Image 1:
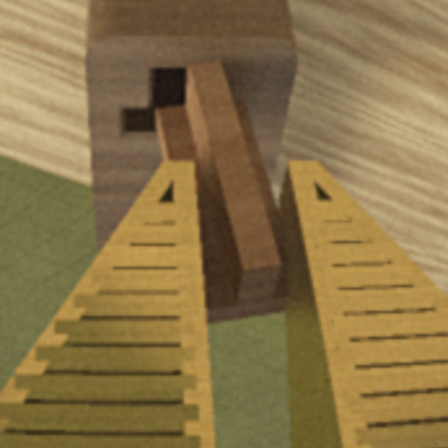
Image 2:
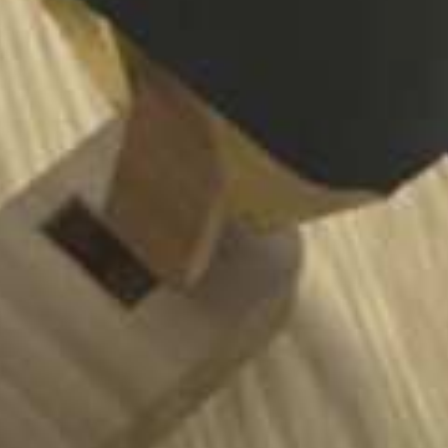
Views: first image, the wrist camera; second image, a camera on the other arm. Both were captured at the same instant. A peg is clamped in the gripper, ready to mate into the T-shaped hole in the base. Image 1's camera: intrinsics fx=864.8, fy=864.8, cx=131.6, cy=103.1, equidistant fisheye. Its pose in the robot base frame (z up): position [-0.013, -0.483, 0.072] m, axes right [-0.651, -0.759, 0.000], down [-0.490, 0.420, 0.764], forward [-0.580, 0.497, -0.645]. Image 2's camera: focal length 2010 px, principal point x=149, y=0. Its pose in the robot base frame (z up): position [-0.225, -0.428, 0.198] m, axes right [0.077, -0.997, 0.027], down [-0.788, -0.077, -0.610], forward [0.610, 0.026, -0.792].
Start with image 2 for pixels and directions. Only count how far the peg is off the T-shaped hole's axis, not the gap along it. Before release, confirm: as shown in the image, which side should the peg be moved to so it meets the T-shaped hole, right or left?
Left

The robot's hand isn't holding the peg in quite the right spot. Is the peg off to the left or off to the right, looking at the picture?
It's off to the right.

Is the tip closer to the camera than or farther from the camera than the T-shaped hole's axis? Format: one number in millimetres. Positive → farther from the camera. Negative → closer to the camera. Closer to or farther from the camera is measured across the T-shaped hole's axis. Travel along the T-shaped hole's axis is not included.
0.3

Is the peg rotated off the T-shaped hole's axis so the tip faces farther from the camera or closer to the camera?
Farther

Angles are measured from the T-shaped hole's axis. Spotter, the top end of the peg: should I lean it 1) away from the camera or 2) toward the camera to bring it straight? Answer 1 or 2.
1

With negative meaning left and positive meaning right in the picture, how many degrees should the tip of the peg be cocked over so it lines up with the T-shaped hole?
7°

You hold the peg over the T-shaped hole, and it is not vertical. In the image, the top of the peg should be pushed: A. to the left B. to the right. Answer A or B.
A
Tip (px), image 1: x=201, y=93
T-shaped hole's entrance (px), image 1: x=174, y=104
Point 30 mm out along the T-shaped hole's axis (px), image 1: x=180, y=273
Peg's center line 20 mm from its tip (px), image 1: x=230, y=200
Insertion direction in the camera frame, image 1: [0.00, -0.76, 0.65]
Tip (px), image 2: x=177, y=224
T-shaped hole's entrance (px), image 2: x=130, y=229
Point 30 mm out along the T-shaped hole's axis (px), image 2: x=136, y=89
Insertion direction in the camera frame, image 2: [-0.03, 0.61, 0.79]
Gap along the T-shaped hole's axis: 1.2 mm
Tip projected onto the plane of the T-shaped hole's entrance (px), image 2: x=176, y=229
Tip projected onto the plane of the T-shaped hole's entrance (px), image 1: x=201, y=87

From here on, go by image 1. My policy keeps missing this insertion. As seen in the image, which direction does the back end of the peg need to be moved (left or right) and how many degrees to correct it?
Left, 9 degrees

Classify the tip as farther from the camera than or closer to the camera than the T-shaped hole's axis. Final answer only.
Closer
